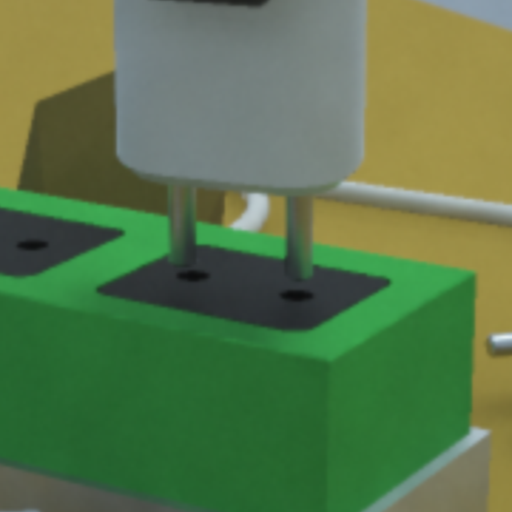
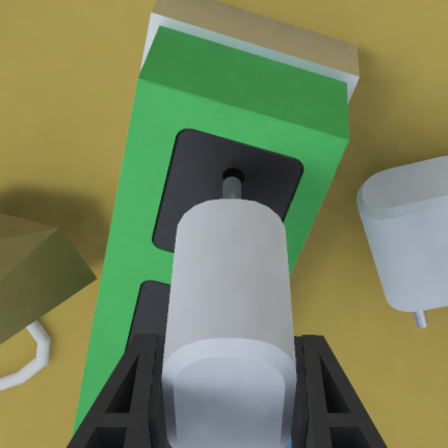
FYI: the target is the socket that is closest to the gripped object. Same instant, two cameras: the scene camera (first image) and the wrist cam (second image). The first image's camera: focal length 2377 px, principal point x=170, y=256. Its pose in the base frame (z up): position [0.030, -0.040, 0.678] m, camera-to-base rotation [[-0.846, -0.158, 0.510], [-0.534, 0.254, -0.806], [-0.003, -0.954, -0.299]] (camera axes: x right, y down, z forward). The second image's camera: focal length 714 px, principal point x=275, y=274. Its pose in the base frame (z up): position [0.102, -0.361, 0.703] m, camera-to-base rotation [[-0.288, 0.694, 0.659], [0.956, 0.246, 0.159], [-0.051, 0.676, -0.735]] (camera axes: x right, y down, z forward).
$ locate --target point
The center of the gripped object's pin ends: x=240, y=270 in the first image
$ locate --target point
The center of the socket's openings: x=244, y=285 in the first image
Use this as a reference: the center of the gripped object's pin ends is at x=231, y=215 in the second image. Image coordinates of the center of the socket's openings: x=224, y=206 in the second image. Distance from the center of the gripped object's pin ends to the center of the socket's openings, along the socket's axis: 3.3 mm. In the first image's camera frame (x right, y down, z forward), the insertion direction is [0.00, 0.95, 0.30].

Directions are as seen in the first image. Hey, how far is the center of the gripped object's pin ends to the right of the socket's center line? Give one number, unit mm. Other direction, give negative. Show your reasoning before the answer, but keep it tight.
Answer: Tip at x=240, y=270, socket at x=244, y=285
Gap along the axis ≈ 3.3 mm
Pushed straight in, it lands at x=240, y=289
Its miss has a component of 3.7 px to the left
Scale that way ≈ 6.34 px/mm
Offset = 3.7 / 6.34 = 0.6 mm
So: -0.6
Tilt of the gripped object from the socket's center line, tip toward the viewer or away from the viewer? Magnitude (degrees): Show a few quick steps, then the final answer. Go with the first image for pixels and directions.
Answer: If it were straight, the gripped object would be seen about 72° from end-on
It's seen about 67° from end-on
Its tail end leans 72 - 67 = 5° toward the viewer, so its tip points away from the viewer
So: Away, 5°
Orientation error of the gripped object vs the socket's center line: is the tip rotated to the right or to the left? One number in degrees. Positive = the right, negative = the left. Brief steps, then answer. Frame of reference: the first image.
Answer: Tip at x=240, y=270
30 mm back along its center line: x=239, y=88
If it were straight, that would be at x=241, y=83
The difference has a component of 2.0 px to the left
At about 6.55 px/mm, that's 2.0 / 6.55 = 0.3 mm
Its tail end leans asin(0.3 / 30) = 1° that way, so its tip points to the right
So: 1
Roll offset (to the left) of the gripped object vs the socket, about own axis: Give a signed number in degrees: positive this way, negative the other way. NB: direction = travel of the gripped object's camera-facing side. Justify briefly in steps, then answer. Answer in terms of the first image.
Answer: Across its tip, its midline runs from x=170, y=262 to x=312, y=278
Matched to the socket, that would run from x=178, y=255 to x=305, y=284
So it's rolled about 14° to the right
So: -14
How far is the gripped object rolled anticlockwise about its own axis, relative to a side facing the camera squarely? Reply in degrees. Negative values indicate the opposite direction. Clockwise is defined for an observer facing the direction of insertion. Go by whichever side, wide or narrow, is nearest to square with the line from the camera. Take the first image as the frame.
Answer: -17
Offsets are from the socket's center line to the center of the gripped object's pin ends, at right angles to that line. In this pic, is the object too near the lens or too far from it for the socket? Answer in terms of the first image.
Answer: Too near
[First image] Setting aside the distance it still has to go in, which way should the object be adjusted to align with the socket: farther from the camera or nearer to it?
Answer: Farther
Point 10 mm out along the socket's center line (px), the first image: x=244, y=225
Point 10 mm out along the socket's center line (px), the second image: x=219, y=231
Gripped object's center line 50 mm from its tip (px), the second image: x=229, y=370
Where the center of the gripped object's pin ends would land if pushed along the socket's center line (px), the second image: x=232, y=207
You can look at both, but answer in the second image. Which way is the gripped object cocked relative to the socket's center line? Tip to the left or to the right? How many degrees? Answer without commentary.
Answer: Left, 5°
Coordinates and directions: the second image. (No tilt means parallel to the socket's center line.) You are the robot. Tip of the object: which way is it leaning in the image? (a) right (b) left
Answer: b
